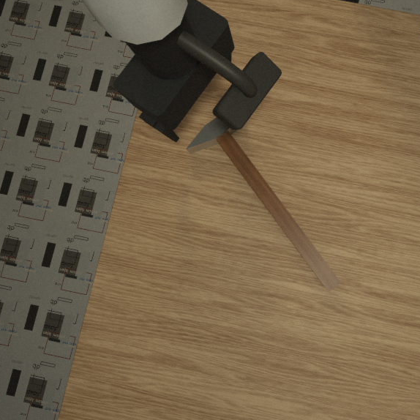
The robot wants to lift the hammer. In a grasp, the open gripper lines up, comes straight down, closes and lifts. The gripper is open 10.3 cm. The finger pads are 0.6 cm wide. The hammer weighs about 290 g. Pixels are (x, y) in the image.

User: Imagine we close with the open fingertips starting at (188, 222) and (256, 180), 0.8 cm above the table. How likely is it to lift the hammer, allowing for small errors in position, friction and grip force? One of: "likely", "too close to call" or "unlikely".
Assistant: unlikely
